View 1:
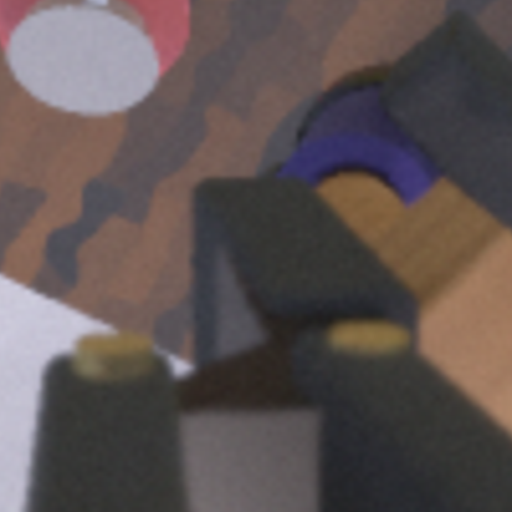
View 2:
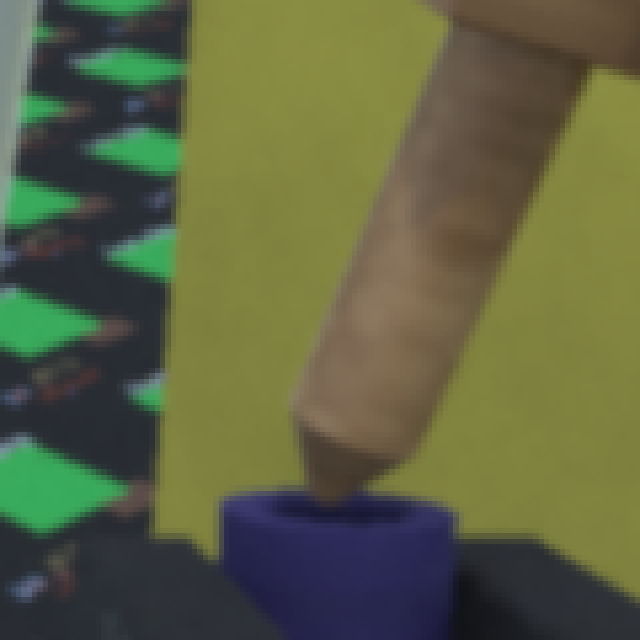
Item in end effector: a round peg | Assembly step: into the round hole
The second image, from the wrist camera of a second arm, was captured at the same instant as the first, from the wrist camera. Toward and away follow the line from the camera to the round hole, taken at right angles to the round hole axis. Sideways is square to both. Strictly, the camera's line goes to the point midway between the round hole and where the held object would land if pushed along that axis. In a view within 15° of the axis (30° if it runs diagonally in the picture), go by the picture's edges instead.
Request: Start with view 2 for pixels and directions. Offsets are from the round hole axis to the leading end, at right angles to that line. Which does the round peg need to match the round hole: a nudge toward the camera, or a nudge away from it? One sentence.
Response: It needs a nudge toward the camera.
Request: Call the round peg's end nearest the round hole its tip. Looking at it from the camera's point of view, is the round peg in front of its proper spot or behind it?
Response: behind
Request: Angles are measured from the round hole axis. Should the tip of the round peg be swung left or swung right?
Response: It should be swung right.
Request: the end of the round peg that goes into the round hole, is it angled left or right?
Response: left
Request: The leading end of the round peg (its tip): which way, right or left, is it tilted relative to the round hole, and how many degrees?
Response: Left, 19°
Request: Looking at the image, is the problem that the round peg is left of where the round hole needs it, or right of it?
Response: It's left of it.
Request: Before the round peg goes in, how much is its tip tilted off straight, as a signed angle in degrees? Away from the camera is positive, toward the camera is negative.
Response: +9°
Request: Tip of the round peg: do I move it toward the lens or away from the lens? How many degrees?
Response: Toward the lens, 9°
